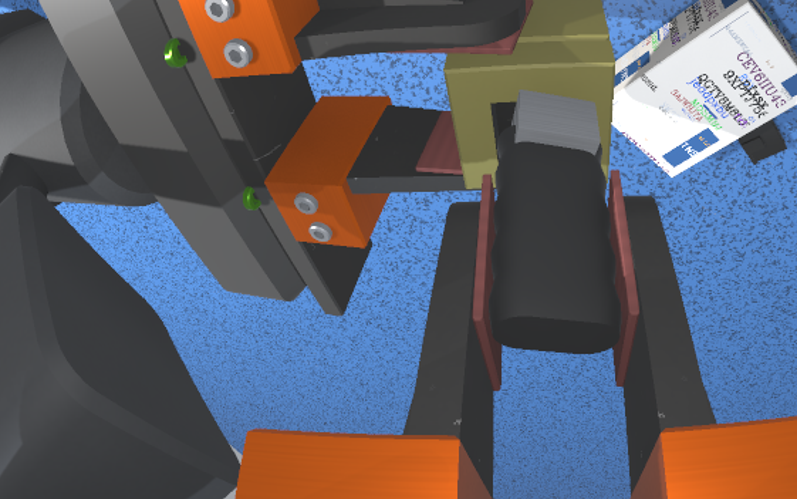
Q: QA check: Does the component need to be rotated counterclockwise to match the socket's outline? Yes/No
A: Yes
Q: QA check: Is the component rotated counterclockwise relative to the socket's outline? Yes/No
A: No
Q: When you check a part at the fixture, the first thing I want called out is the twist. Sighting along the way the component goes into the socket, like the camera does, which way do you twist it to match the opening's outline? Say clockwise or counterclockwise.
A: counterclockwise
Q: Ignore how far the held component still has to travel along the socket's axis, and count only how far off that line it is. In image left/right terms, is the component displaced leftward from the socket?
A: No
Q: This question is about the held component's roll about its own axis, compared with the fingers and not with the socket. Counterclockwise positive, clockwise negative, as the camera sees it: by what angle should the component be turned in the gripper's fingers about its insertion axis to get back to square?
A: 14°
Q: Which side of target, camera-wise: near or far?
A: Near.
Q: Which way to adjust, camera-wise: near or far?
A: Far.
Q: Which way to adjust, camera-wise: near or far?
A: Far.
